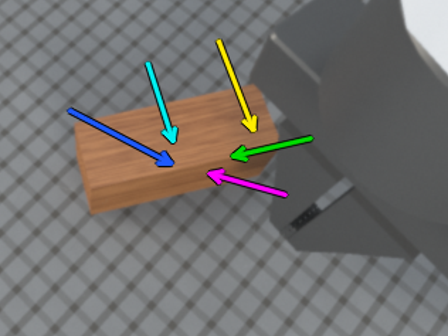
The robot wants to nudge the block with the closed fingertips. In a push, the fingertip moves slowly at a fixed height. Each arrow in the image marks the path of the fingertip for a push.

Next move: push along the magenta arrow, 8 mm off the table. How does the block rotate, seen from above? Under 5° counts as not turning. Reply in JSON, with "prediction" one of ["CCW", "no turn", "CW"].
{"prediction": "CCW"}
